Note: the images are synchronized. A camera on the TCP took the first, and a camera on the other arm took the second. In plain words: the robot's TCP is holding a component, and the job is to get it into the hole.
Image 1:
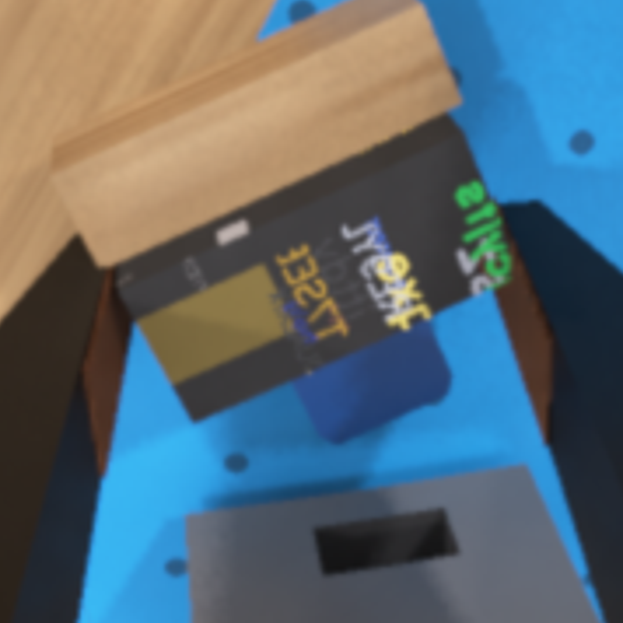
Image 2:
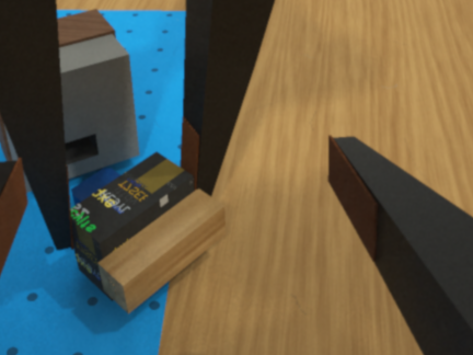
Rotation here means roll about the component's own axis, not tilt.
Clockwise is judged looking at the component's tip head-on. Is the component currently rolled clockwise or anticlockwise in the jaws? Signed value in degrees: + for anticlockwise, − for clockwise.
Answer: -8
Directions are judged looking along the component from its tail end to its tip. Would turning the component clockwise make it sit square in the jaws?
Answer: Yes
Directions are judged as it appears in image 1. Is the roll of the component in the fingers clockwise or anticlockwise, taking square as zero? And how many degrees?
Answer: Anticlockwise, 8 degrees
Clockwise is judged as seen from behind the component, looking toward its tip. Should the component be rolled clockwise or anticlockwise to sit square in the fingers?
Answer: Clockwise
